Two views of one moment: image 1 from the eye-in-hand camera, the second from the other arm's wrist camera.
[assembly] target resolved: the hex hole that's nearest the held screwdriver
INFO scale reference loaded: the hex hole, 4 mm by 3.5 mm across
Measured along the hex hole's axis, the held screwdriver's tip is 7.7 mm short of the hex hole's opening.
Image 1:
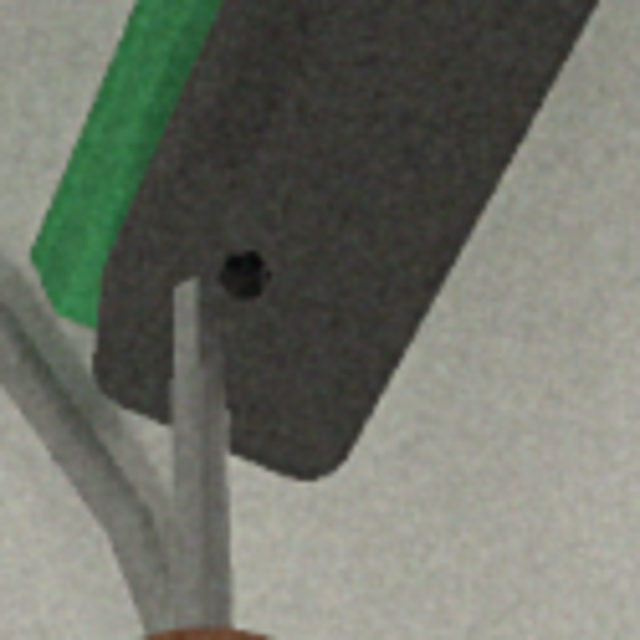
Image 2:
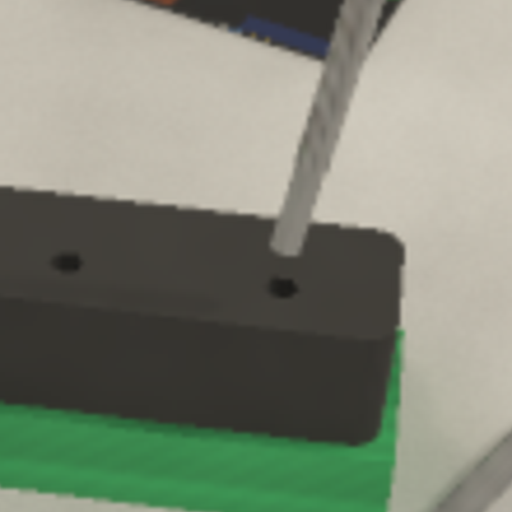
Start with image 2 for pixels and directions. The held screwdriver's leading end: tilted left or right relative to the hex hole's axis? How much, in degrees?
left, 10°

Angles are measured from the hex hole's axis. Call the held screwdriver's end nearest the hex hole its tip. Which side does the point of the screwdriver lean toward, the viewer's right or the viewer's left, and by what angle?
The viewer's left, 10°

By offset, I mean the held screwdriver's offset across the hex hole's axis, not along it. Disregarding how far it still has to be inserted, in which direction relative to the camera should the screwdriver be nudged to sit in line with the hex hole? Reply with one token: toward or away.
away

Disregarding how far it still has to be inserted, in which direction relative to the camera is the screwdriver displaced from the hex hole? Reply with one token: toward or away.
toward

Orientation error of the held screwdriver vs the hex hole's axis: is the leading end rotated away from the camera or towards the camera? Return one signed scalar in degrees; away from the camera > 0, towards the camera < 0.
-6

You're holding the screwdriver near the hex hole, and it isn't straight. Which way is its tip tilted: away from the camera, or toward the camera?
toward
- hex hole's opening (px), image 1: (244, 275)
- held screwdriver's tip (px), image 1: (196, 297)
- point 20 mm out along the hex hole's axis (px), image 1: (246, 402)
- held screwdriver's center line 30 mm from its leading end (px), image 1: (202, 591)
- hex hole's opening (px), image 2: (281, 287)
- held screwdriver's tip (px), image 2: (284, 249)
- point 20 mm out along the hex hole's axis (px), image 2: (300, 129)
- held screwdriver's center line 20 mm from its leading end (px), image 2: (339, 78)
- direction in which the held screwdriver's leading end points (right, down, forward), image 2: [-0.21, 0.74, 0.64]
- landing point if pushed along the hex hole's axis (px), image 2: (277, 308)
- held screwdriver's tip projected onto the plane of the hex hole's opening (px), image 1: (197, 252)

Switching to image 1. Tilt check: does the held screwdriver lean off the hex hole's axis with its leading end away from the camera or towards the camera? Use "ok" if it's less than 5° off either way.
towards

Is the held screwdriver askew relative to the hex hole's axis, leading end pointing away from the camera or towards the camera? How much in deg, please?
towards, 11°
